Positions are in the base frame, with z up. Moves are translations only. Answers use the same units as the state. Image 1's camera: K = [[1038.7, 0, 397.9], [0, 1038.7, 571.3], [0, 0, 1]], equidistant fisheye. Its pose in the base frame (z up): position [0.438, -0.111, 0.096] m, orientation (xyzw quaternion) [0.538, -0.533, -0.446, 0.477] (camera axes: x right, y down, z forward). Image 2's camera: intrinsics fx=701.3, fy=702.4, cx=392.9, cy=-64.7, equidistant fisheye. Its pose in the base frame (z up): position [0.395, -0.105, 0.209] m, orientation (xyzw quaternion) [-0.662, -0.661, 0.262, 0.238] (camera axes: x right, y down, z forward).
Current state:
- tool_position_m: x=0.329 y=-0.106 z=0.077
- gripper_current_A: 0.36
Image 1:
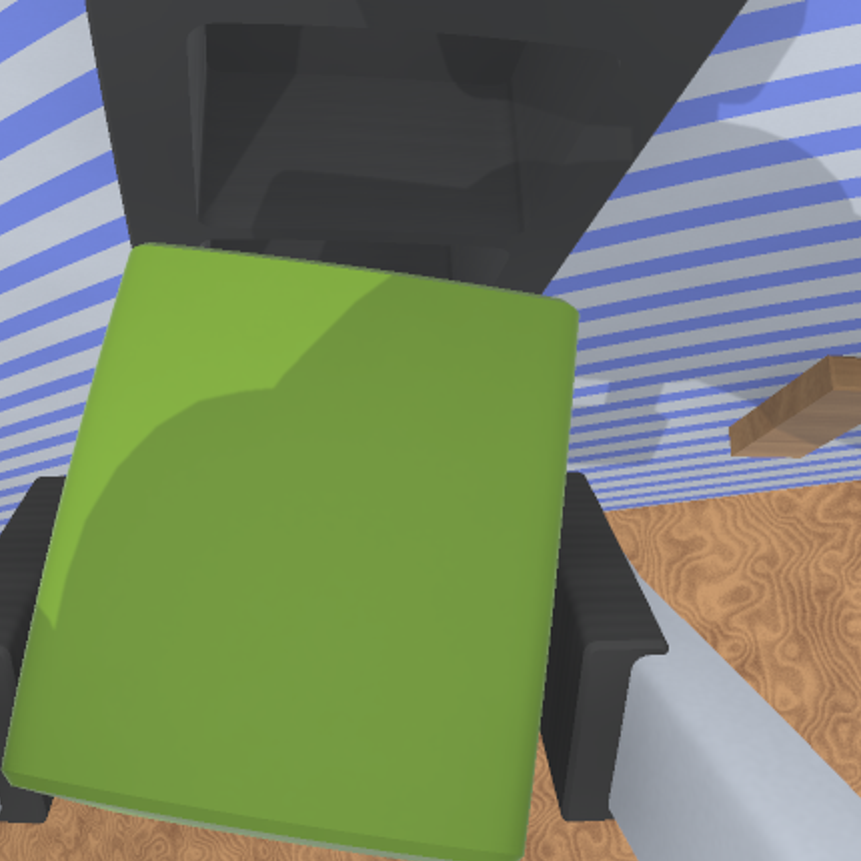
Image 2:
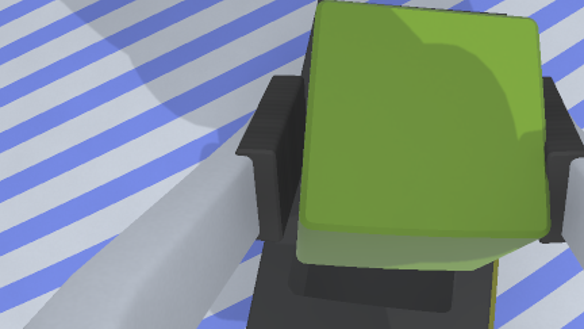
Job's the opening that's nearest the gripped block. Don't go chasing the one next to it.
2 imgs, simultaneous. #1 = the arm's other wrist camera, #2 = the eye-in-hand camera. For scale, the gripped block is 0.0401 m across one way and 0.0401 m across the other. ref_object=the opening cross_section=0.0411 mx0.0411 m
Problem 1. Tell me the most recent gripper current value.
0.36 A
